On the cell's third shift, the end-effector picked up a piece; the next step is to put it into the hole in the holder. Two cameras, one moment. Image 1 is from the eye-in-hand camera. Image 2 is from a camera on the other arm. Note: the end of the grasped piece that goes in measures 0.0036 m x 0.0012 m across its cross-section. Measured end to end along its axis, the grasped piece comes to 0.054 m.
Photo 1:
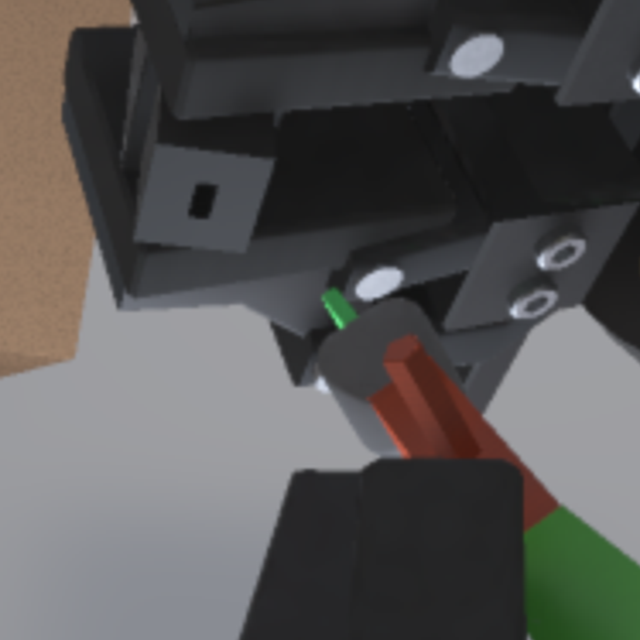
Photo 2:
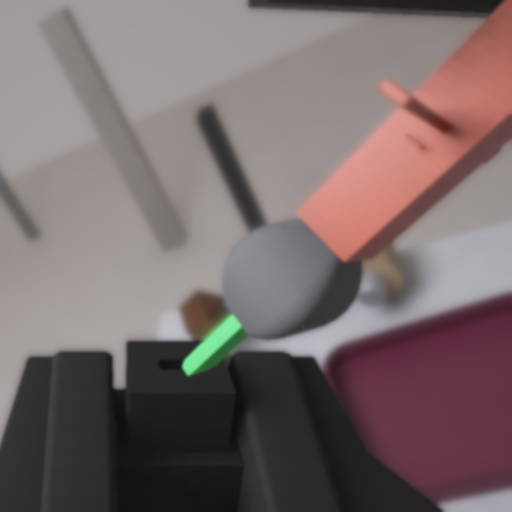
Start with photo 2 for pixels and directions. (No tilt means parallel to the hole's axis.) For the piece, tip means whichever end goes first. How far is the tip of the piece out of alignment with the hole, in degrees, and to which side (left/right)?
32 degrees, left

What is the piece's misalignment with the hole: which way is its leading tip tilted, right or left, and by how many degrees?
Left, 32 degrees

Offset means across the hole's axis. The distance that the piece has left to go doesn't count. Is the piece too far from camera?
No

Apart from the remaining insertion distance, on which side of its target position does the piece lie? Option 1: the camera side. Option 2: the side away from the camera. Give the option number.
1

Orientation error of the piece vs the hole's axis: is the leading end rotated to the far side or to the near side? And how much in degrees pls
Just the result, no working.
3° to the far side

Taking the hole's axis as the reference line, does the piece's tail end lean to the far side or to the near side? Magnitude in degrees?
3° to the near side

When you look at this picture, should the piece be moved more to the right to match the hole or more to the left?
left

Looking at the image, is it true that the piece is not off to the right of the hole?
No

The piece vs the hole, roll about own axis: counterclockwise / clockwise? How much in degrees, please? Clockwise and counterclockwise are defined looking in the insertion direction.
36° counterclockwise

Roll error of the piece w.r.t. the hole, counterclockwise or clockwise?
counterclockwise
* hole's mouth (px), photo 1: (202, 201)
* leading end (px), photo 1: (335, 305)
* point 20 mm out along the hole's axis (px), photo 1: (191, 427)
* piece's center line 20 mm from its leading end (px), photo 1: (434, 429)
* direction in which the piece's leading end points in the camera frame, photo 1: [-0.42, -0.22, 0.88]
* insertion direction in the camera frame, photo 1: [-0.12, -0.67, 0.73]
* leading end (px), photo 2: (194, 368)
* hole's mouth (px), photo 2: (176, 364)
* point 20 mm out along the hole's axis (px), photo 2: (188, 203)
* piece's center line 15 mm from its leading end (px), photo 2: (313, 256)
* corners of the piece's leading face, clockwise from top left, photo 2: (182, 366), (199, 361), (205, 370), (188, 376)
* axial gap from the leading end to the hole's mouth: 8.3 mm
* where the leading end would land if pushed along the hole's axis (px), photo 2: (187, 438)
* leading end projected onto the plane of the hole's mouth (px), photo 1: (331, 220)

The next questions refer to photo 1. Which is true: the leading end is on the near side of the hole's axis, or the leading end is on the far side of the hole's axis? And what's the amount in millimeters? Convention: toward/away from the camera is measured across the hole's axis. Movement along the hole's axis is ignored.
2.6 mm to the far side
